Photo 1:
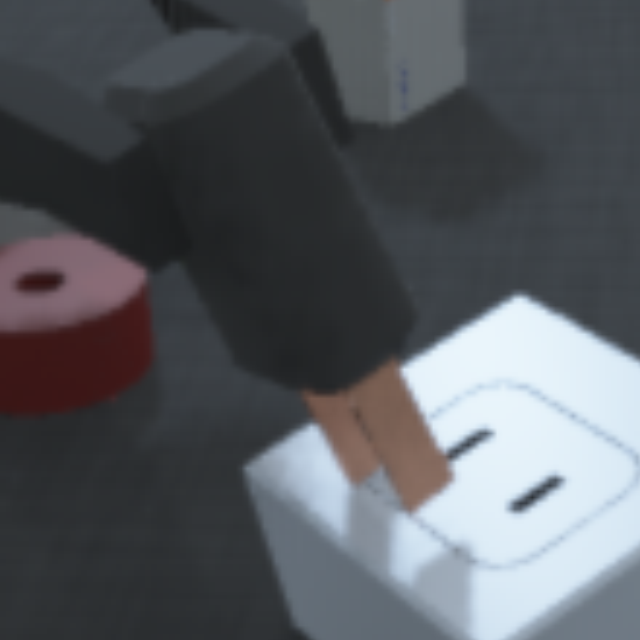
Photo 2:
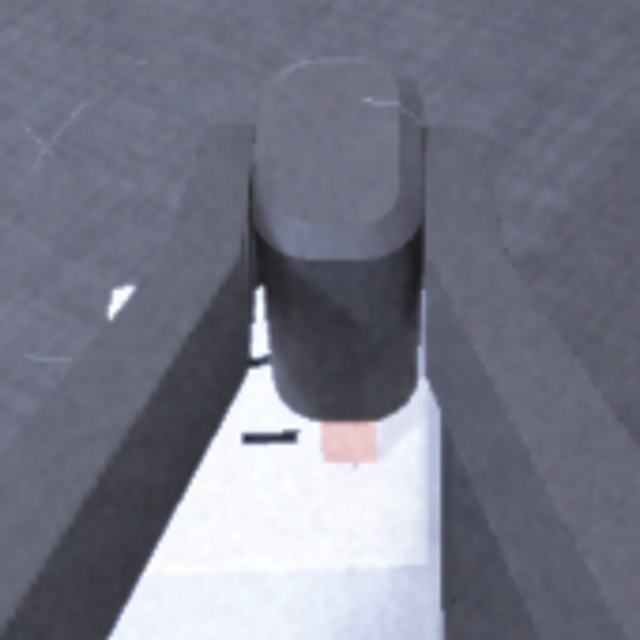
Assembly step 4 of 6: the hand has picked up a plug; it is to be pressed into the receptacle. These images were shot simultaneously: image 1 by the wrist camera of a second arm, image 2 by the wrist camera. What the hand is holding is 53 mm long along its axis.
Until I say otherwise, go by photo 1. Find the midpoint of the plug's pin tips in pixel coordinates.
(402, 484)
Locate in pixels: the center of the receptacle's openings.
(499, 469)
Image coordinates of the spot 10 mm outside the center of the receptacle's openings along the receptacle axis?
(481, 397)
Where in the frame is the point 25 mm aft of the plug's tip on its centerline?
(301, 292)
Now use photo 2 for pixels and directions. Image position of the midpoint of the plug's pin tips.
(350, 410)
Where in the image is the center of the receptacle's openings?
(274, 398)
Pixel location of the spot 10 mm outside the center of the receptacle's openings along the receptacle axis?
(263, 340)
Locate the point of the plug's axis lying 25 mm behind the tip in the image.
(345, 299)
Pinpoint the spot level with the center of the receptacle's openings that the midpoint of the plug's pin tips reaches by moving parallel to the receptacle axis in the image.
(351, 422)
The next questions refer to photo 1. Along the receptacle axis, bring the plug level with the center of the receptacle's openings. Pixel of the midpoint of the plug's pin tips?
(406, 498)
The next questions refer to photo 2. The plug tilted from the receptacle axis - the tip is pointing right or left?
left
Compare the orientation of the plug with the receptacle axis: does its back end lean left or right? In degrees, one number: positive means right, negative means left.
2
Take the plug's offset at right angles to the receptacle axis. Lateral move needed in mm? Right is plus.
-8.7 mm
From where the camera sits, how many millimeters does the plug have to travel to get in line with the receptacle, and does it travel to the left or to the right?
8.7 mm, to the left
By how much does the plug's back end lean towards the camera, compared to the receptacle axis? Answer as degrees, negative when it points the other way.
15
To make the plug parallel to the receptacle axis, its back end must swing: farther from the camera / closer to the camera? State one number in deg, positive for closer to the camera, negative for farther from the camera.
-15
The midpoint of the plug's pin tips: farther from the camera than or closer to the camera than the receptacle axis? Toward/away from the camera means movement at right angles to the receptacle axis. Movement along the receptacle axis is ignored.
closer
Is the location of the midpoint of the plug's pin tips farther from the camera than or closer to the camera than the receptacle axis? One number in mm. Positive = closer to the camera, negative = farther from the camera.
6.0
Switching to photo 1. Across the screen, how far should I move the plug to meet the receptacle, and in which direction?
10.6 mm to the right
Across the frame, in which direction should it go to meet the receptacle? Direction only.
right
